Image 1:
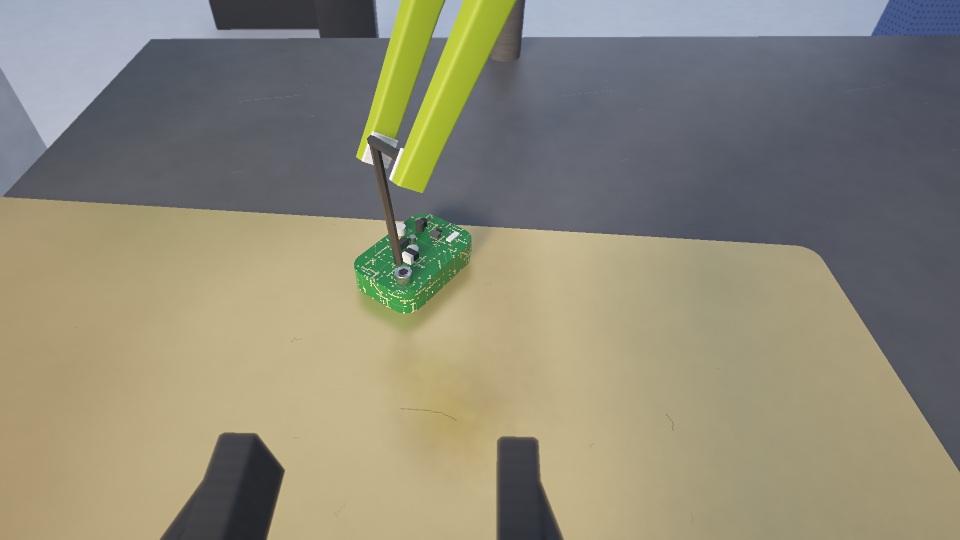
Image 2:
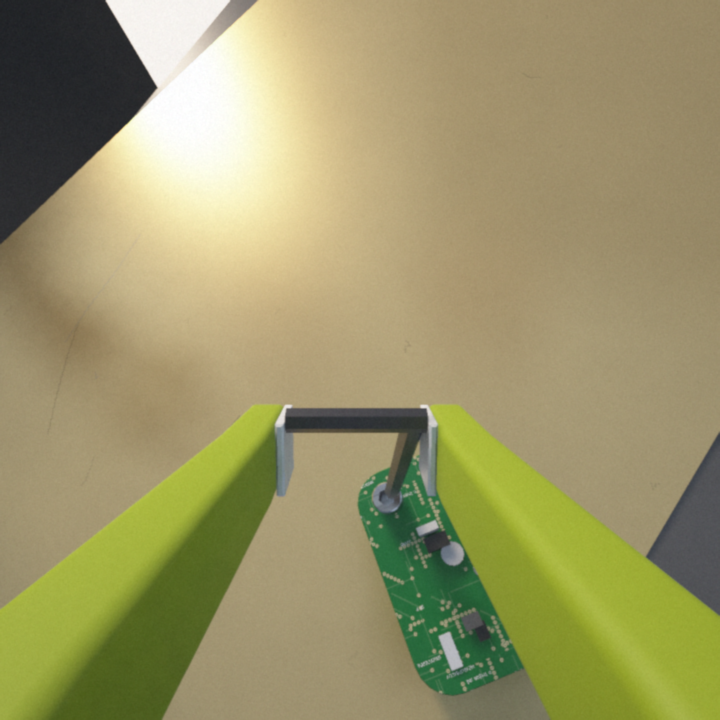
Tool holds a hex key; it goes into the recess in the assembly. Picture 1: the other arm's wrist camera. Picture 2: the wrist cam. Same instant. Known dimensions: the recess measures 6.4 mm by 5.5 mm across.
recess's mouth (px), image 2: [386, 497]
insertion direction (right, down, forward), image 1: [-0.04, 0.74, 0.68]
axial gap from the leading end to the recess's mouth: 4.9 mm
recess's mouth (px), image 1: [403, 271]
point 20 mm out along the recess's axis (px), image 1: [401, 246]
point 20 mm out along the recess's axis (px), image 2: [379, 487]
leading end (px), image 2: [392, 491]
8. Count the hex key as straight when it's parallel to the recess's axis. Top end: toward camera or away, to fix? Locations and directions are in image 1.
toward
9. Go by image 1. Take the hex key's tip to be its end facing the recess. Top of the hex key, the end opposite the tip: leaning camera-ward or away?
Away
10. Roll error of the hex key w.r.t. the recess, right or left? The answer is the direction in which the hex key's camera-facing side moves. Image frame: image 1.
left
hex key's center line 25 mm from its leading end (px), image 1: [392, 229]
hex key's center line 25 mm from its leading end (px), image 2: [397, 476]
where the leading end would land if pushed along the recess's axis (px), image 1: [399, 269]
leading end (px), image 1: [399, 264]
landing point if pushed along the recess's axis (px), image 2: [393, 494]
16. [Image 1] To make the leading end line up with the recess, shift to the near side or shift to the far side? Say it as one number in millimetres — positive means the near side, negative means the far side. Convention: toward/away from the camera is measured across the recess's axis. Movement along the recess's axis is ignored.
1.9
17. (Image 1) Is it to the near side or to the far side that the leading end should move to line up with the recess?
near side
